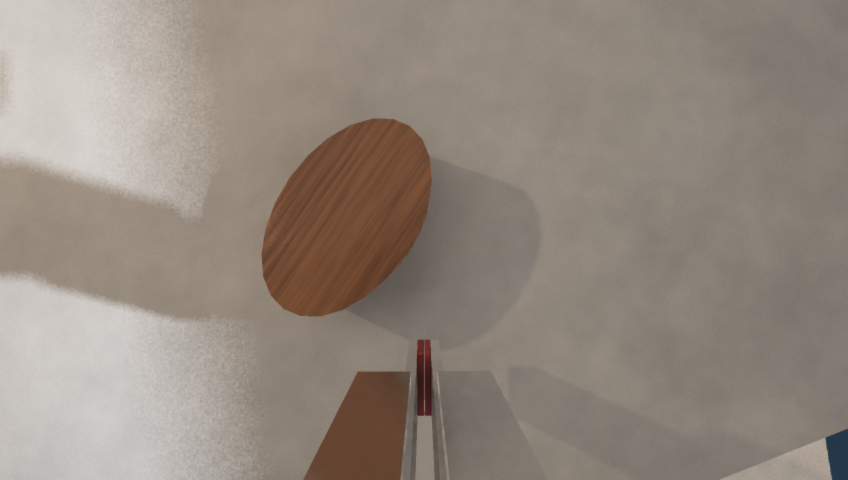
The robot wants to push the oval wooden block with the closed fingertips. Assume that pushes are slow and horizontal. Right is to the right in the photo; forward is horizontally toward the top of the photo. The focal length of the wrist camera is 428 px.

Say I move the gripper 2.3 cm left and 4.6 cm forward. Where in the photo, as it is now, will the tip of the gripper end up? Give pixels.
(362, 243)

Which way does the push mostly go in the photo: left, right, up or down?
up

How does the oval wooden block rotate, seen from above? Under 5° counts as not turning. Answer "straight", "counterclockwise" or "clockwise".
straight

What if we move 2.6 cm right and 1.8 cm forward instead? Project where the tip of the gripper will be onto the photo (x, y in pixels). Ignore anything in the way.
(493, 317)
